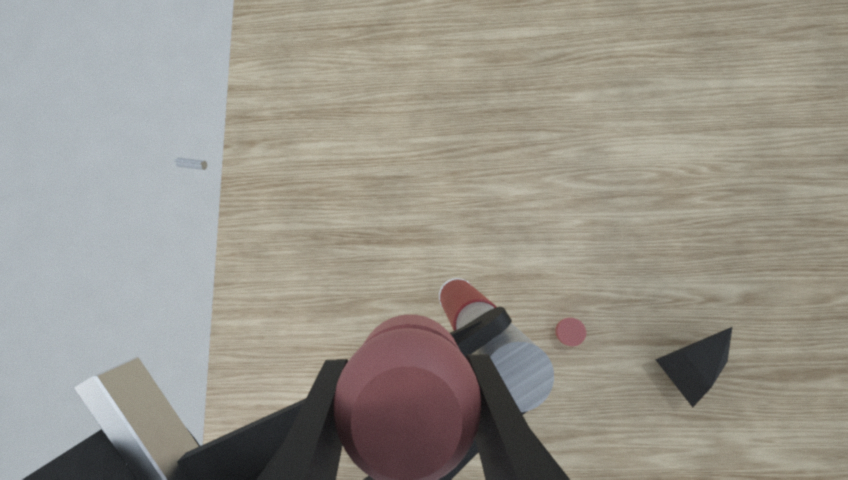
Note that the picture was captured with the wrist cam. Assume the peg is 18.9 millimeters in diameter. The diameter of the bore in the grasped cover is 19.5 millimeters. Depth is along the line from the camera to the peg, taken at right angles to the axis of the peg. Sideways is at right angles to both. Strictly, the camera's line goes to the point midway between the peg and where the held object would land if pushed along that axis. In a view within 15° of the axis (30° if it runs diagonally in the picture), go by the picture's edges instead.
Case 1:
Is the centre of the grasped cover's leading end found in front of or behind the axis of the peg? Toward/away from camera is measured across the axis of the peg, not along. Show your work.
Leading end at (409, 365), peg at (519, 377)
Gap along the axis ≈ 7.3 mm
Pushed straight on, it lands at (409, 357)
Its miss has a component of 62.1 px toward the viewer
Scale that way ≈ 3.73 px/mm
Offset = 62.1 / 3.73 = 16.6 mm
Answer: In front
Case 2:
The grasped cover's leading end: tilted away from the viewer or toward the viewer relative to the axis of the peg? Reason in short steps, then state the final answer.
If it were straight, the grasped cover would be seen about 17° from end-on
It's seen about 12° from end-on
Its rear end leans 17 - 12 = 5° toward the viewer, so its leading end points away from the viewer
Answer: Away
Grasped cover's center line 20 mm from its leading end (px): (408, 388)
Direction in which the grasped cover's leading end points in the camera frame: [-0.02, 0.06, 1.00]
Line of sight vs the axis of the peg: 23°
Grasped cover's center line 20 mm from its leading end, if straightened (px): (410, 396)
